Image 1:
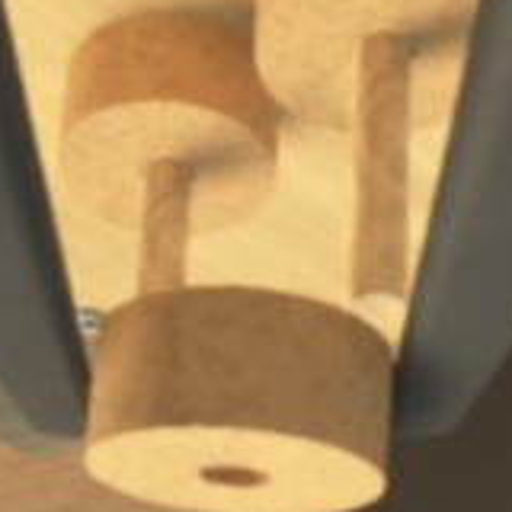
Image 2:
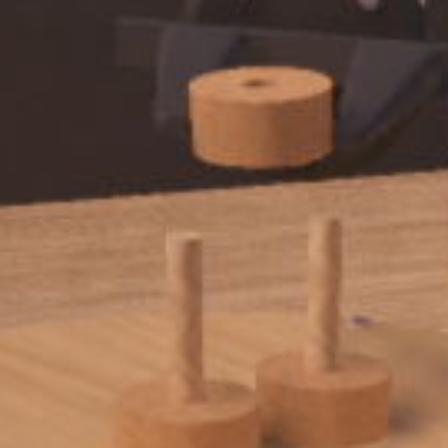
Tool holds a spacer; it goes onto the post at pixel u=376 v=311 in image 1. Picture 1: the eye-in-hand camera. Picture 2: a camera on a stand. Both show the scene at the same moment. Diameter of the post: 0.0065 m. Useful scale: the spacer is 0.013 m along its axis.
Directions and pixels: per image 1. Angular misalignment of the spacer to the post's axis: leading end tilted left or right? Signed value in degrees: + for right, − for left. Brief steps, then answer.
Leading end at (245, 347)
10 mm back along its center line: (236, 449)
If it were straight, that would be at (241, 445)
The difference has a component of 4.7 px left
At about 10.7 px/mm, that's 4.7 / 10.7 = 0.4 mm
Its tail end leans asin(0.4 / 10) = 2° that way, so its leading end points right
So: 2

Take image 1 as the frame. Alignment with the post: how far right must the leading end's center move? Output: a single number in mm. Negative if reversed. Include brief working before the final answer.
Leading end at (245, 347), post at (376, 311)
Gap along the axis ≈ 10.6 mm
Pushed straight on, it lands at (249, 246)
Its miss has a component of 128.7 px left
Scale that way ≈ 9.96 px/mm
Offset = 128.7 / 9.96 = 12.9 mm
So: 12.9

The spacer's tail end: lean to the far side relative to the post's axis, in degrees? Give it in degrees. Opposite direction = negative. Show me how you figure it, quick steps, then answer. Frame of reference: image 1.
If it were straight, the spacer would be seen about 62° from end-on
It's seen about 68° from end-on
Its tail end leans 68 - 62 = 6° to the far side, so its leading end points to the near side
So: 6

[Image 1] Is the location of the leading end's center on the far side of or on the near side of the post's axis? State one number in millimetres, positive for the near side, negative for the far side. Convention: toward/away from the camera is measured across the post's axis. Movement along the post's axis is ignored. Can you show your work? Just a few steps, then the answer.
Image 1: leading end at (245, 347), post at (376, 311)
Image 2: leading end at (263, 148), post at (326, 215)
Let g be the gap along the axis, d the offset away from image 1's camera, and s the offset to the right in image 1
s ≈ -12.9 mm
In image 1 it looks 3.2 mm out along the axis: 0.87 g + 0.49 d + 0.03 s = 3.2
In image 2 it looks 12.7 mm out along the axis: 0.98 g - 0.2 d = 12.7
Solving: g = 10.6 mm, d = -11.5 mm
So: 11.5

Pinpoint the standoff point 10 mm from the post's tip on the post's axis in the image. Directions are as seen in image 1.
(375, 399)

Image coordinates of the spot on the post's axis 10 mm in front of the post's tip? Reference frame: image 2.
(327, 163)

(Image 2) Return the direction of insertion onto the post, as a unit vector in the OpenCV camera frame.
[-0.03, 0.91, 0.41]

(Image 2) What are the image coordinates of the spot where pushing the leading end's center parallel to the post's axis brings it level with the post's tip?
(263, 201)
